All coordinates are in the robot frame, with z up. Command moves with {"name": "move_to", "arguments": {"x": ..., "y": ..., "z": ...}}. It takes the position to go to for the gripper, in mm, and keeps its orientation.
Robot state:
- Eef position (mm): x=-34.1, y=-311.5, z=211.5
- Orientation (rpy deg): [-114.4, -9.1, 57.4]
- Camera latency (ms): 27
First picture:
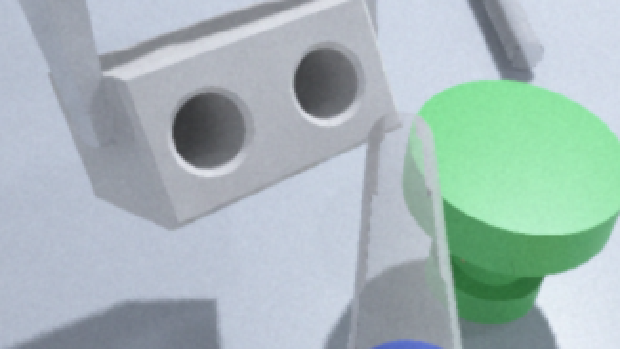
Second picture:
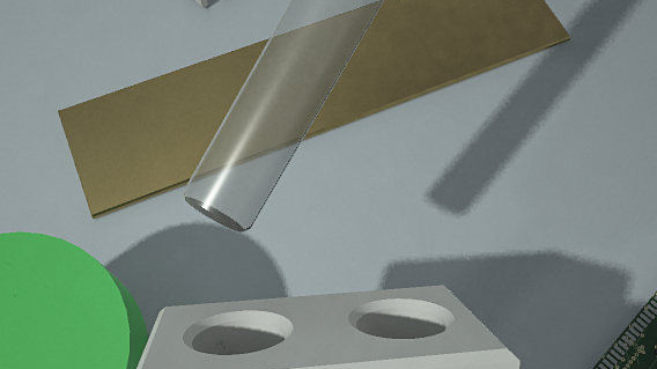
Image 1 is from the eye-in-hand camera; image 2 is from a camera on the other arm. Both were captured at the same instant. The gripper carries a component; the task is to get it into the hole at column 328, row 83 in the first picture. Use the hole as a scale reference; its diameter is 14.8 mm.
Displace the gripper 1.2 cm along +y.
{"name": "move_to", "arguments": {"x": -34.1, "y": -299.5, "z": 211.5}}
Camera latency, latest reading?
27 ms
